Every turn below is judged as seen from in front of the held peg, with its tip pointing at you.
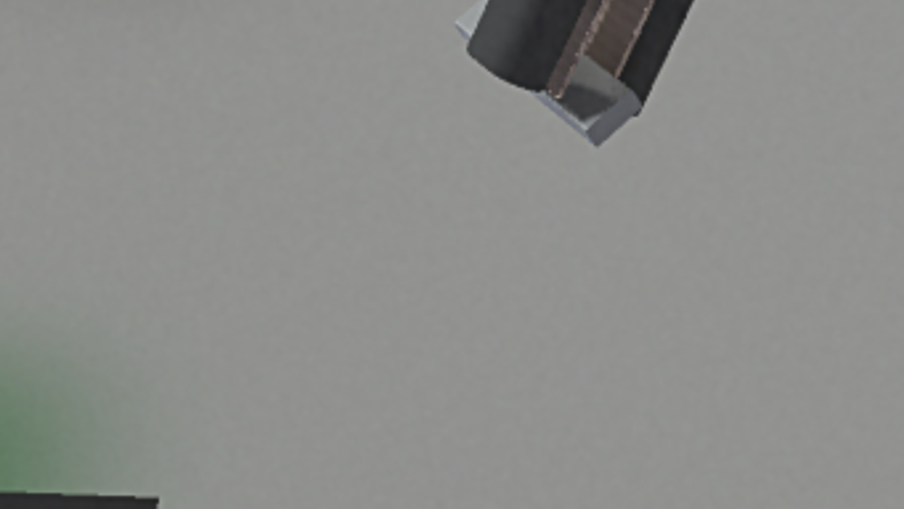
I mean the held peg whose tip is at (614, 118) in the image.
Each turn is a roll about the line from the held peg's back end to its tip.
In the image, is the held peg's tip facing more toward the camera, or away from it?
toward
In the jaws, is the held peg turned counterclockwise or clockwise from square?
clockwise
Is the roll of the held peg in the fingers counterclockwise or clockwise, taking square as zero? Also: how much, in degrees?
31 degrees clockwise
